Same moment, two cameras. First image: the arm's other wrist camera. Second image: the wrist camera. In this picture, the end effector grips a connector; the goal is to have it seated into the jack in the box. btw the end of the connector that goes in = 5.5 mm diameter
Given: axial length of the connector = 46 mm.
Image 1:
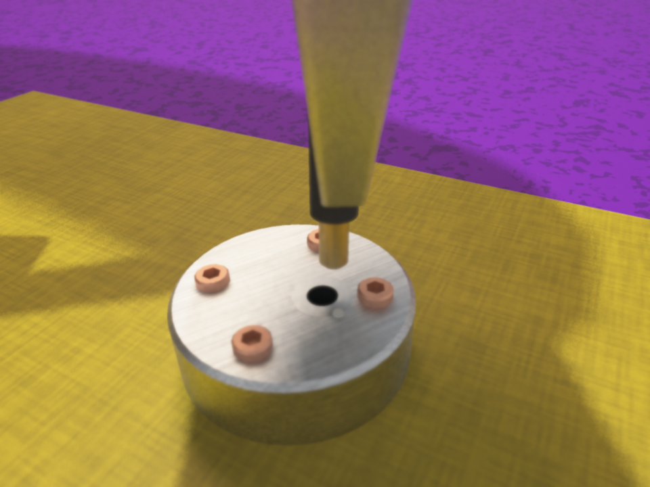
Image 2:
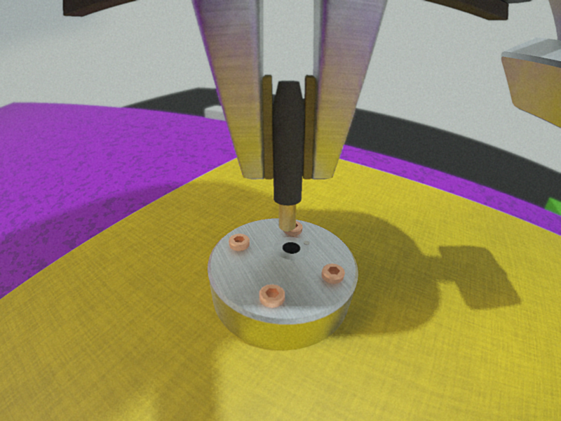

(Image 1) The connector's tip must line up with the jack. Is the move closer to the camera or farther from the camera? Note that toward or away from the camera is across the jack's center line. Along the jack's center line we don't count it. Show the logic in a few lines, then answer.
Image 1: lower end at [333, 263], jack at [322, 295]
Image 2: lower end at [287, 228], jack at [291, 247]
Let g be the gap along the axis, d the offset away from image 1's camera, and s the offset to the right in image 1
s ≈ 2.3 mm
In image 1 it looks 5.9 mm out along the axis: 0.75 g + 0.66 d - 0.01 s = 5.9
In image 2 it looks -1.9 mm across the axis (right is positive): -1.0 d - 0.04 s = -1.9
Solving: g = 6.3 mm, d = 1.8 mm
Answer: closer
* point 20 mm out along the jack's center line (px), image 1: [319, 206]
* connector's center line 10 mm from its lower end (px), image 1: [334, 217]
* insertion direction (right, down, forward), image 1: [0.02, 0.83, 0.56]
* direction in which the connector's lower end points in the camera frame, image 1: [0.00, 0.85, 0.52]
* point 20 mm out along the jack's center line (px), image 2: [295, 195]
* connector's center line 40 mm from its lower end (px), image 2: [288, 102]
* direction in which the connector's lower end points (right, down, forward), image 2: [0.00, 0.85, 0.52]
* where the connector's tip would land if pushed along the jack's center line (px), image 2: [286, 243]
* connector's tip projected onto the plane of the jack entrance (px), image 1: [333, 289]
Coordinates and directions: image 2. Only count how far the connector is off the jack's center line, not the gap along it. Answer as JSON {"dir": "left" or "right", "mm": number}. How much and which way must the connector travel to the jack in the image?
{"dir": "right", "mm": 1.9}
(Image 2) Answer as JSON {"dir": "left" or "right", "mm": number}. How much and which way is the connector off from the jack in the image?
{"dir": "left", "mm": 1.9}
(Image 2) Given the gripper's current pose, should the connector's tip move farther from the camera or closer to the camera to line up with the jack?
closer
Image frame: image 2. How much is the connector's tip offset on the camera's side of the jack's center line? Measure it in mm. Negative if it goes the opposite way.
-2.2
